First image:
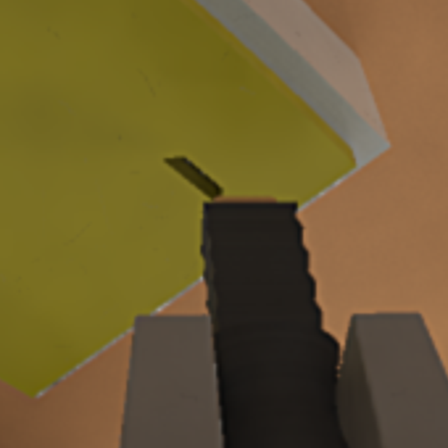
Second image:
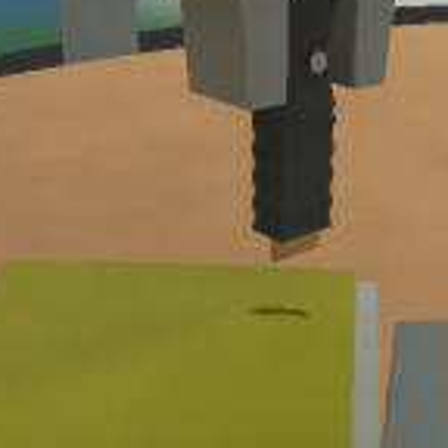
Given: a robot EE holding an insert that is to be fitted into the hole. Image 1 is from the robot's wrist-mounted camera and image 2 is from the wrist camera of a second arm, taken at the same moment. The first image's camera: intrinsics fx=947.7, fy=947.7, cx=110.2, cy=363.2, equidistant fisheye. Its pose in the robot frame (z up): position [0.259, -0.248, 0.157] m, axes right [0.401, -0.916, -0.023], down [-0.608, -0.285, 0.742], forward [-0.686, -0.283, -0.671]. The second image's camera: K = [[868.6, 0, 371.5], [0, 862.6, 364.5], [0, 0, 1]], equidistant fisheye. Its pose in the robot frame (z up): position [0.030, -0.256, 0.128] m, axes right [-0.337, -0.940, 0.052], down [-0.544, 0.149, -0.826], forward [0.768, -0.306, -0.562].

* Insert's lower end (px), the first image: (244, 203)
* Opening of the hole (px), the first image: (197, 178)
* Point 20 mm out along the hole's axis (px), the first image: (203, 261)
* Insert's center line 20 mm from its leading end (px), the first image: (259, 293)
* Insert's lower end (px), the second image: (291, 253)
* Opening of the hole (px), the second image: (277, 311)
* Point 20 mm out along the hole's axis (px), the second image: (276, 224)
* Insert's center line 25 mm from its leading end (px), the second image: (293, 139)
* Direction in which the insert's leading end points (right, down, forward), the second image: [-0.05, 0.84, 0.54]
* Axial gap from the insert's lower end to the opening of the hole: 10.3 mm
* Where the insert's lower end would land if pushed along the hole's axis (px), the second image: (291, 296)
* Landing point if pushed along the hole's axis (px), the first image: (238, 163)
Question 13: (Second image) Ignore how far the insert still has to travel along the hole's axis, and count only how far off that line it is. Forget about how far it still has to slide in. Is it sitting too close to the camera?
No
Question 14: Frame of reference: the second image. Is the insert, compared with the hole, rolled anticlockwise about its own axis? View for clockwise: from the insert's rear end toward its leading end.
Yes
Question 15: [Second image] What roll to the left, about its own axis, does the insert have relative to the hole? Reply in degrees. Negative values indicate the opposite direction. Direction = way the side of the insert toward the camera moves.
-45
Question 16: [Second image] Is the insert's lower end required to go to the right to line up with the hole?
No
